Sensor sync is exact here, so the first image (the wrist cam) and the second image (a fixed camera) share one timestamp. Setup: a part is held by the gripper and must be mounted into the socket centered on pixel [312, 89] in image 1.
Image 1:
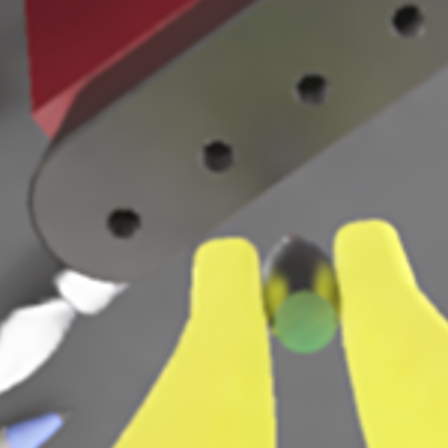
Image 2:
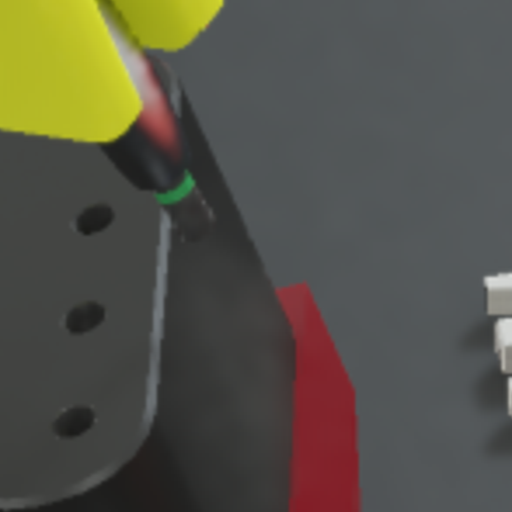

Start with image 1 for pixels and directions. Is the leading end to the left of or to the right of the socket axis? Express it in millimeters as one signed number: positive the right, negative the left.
-6.1
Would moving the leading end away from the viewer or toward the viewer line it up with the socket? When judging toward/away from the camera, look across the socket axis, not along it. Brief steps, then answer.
Image 1: leading end at (294, 249), socket at (312, 89)
Image 2: leading end at (198, 229), socket at (93, 218)
Let g be the gap along the axis, d the offset away from image 1's camera, and s the offset to the right in image 1
s ≈ -6.1 mm
In image 1 it looks 18.2 mm out along the axis: 0.23 g + 0.97 d + 0.08 s = 18.2
In image 2 it looks -5.3 mm out along the axis: 0.8 g - 0.42 d + 0.42 s = -5.3
Solving: g = 6.0 mm, d = 17.9 mm
Final answer: Toward
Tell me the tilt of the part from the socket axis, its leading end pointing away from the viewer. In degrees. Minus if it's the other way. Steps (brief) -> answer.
If it were straight, the part would be seen about 20° from end-on
It's seen about 13° from end-on
Its back end leans 20 - 13 = 7° toward the viewer, so its leading end points away from the viewer
Final answer: +7
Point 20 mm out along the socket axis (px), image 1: (324, 130)
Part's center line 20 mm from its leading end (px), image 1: (300, 290)
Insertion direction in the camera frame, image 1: [-0.09, -0.24, 0.97]
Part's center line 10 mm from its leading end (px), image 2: (151, 151)
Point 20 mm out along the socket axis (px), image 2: (20, 67)
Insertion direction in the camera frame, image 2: [0.32, 0.70, 0.64]
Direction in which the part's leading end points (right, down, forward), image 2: [0.42, 0.71, 0.56]
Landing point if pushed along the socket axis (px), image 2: (219, 274)
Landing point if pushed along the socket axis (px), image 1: (291, 233)
